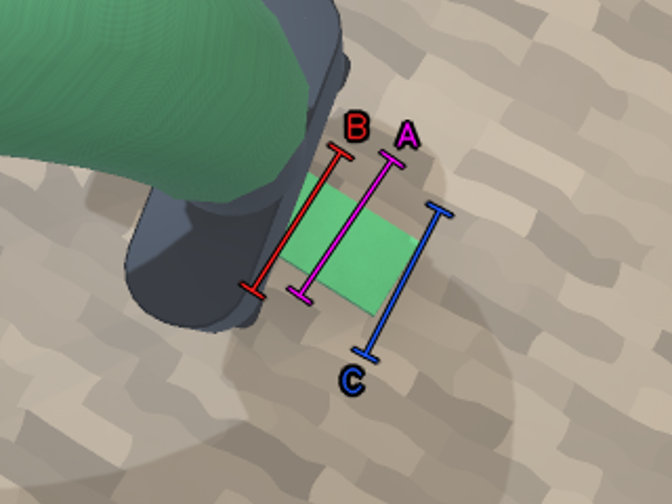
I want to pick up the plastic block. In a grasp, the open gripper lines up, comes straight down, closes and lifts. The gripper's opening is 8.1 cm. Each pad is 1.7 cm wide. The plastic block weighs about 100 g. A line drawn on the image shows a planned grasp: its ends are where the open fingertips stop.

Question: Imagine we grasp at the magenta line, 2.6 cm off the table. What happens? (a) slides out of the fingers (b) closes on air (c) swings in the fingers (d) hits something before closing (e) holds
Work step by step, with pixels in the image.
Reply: Open fingertips: [299, 295] and [392, 159]
Way in: clear.
The fingers overlap it by 0.7 cm from their tips.
Width at the pads: 4.1 cm
Once gripped, the pads press on it head-on.
Weight: about 100 g
Center of mass: [327, 237], 0.5 cm horizontally from the middle of where it's gripped
The pads can hold that.
Answer: e
